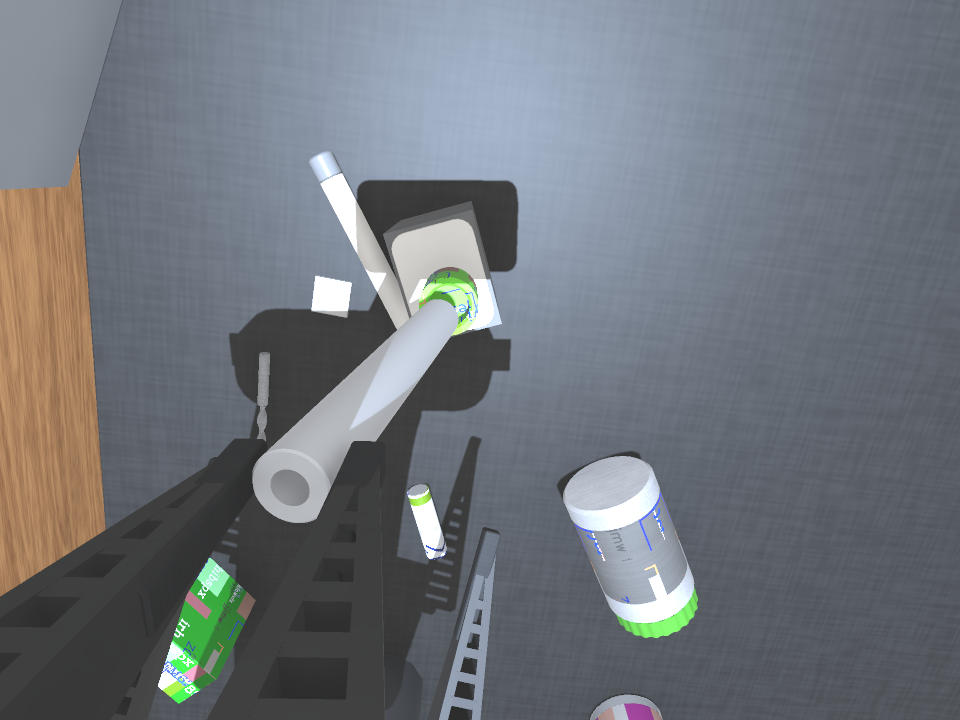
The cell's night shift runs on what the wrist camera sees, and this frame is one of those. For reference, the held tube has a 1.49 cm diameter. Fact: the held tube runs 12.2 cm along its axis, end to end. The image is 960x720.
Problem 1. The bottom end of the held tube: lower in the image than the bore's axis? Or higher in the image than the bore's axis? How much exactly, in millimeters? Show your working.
Leading end at (438, 318), bore at (448, 306)
Gap along the axis ≈ 28.3 mm
Pushed straight in, it lands at (442, 302)
Its miss has a component of 4.6 px toward the top of the picture
Scale that way ≈ 2.34 px/mm
Offset = 4.6 / 2.34 = 2.0 mm
Answer: higher, 2.0 mm
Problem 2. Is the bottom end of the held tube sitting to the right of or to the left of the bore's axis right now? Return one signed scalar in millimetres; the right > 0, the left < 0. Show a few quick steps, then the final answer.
Leading end at (438, 318), bore at (448, 306)
Gap along the axis ≈ 28.3 mm
Pushed straight in, it lands at (442, 302)
Its miss has a component of 6.5 px to the left
Scale that way ≈ 2.39 px/mm
Offset = 6.5 / 2.39 = 2.7 mm
Answer: -2.7
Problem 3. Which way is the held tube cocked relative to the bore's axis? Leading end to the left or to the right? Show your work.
Leading end at (438, 318)
50 mm back along its center line: (402, 360)
If it were straight, that would be at (430, 361)
The difference has a component of 28.4 px to the left
At about 3.43 px/mm, that's 28.4 / 3.43 = 8.3 mm
Its rear end leans asin(8.3 / 50) = 10° that way, so its leading end points to the right
Answer: right
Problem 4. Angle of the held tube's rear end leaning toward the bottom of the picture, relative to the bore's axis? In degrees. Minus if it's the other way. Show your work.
Leading end at (438, 318)
50 mm back along its center line: (402, 360)
If it were straight, that would be at (430, 361)
The difference has a component of 0.0 px toward the top of the picture
At about 3.26 px/mm, that's 0.0 / 3.26 = 0.0 mm
Its rear end leans asin(0.0 / 50) = 0° that way
Answer: 0
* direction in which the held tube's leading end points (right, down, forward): [0.15, -0.31, 0.94]
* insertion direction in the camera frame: [-0.02, -0.31, 0.95]
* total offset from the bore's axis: 3.4 mm
